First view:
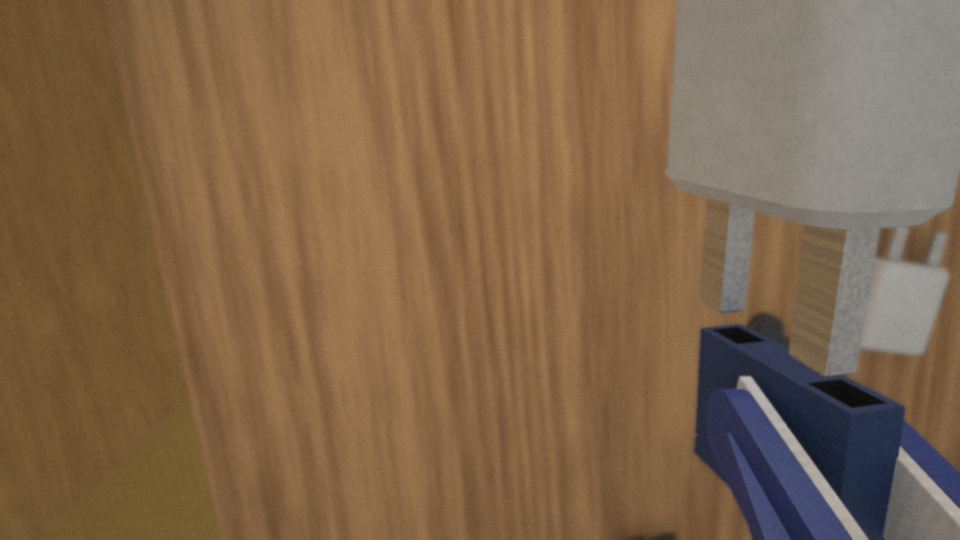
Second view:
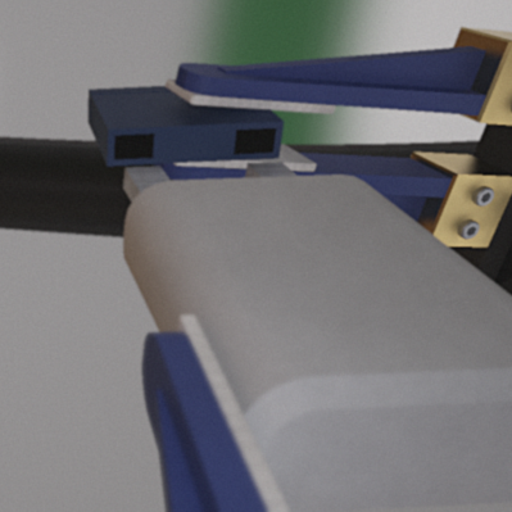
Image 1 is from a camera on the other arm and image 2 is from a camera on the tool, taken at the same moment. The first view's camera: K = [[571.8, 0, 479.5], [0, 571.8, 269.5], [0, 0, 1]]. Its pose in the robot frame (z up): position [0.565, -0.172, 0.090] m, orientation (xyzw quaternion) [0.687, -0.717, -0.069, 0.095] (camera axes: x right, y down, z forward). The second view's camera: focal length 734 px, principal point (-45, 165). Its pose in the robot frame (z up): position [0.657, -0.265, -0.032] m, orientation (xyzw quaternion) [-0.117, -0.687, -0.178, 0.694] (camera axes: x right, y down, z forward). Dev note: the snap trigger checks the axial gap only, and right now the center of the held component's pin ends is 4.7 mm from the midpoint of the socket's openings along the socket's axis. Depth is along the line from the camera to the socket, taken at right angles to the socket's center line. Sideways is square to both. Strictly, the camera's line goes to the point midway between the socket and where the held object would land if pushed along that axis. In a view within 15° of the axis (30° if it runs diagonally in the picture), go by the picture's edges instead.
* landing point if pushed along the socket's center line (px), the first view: (761, 363)
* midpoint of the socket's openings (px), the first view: (784, 360)
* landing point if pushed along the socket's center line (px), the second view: (194, 163)
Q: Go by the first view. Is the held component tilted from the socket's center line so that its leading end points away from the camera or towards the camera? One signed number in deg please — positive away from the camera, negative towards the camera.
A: +2.4
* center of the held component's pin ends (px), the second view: (201, 173)
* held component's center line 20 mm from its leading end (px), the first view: (780, 189)
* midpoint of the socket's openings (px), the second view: (194, 144)
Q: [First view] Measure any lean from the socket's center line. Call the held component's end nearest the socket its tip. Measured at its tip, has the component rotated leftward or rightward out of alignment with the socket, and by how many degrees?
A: Leftward, 1.8°
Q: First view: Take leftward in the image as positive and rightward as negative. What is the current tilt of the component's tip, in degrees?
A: 1.8°
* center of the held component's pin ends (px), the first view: (764, 332)
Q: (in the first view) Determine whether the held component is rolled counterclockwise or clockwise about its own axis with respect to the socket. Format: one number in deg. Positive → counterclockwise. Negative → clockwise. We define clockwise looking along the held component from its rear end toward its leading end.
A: -1.9
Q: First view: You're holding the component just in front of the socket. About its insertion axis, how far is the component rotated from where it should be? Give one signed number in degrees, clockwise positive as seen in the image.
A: +1.9°
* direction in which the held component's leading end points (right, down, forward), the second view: [-0.04, -0.41, 0.91]
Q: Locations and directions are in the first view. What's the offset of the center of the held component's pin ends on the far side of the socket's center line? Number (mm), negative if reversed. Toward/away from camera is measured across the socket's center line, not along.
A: -2.6
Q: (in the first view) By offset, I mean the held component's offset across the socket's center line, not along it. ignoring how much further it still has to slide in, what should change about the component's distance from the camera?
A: make it farther
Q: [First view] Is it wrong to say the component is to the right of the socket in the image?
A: Yes
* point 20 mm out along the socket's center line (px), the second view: (230, 192)
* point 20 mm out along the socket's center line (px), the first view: (796, 221)
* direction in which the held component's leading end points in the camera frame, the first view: [0.03, 0.96, 0.28]
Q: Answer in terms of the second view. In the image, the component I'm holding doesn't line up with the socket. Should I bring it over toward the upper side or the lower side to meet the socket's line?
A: upper
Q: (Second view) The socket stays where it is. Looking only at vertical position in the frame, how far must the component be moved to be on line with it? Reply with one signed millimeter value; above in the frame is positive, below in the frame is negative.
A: +3.8 mm
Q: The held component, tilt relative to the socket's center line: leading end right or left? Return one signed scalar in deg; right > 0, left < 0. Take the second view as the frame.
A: -3.0
